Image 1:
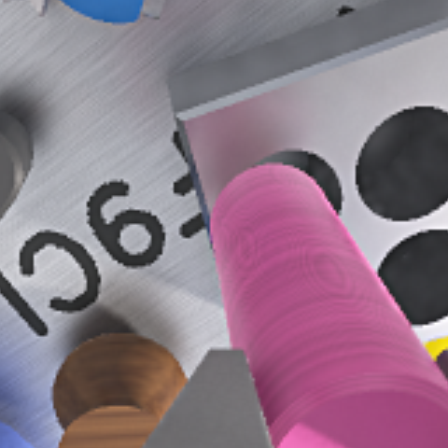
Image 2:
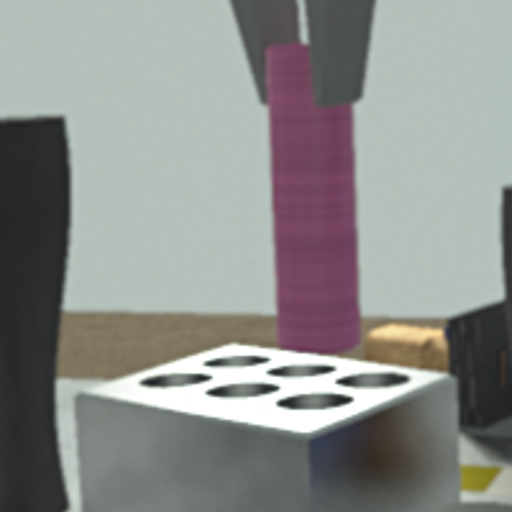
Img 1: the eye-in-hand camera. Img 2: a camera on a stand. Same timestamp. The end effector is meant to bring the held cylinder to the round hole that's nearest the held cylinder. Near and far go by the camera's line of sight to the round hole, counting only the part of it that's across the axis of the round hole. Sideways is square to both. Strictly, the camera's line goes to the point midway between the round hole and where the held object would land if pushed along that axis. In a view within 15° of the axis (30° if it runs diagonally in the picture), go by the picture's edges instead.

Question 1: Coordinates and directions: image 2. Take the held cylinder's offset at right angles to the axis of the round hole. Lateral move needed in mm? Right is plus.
-2 mm
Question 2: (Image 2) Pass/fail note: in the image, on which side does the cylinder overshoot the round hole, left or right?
Right
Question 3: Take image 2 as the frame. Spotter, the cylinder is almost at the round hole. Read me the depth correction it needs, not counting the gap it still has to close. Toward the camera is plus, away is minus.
-8 mm
